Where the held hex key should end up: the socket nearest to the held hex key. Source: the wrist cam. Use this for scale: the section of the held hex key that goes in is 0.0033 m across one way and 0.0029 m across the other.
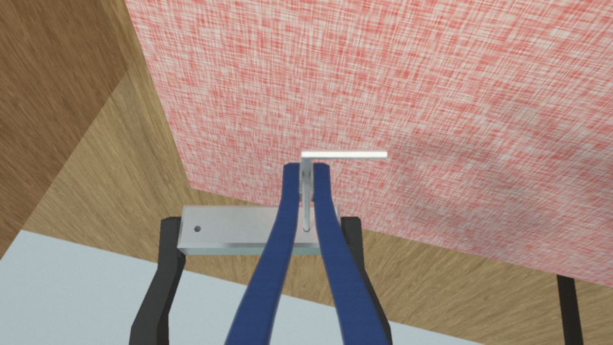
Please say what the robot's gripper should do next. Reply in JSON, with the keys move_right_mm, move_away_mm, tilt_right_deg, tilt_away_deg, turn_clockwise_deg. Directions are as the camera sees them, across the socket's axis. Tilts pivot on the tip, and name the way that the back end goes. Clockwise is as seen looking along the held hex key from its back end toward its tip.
{"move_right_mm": 0.1, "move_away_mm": -0.1, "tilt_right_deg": 0, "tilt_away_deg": 0, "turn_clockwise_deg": 0}
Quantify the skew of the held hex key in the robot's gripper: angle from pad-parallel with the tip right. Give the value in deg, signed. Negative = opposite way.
0
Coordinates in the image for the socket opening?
(306, 228)
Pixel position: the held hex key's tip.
(306, 228)
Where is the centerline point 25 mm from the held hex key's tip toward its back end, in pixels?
(306, 210)
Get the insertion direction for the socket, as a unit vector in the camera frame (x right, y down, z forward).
[0.00, 0.45, 0.89]
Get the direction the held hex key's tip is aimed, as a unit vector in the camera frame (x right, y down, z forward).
[0.00, 0.45, 0.89]
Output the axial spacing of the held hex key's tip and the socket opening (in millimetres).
0.4
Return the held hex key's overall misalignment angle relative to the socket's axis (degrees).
0
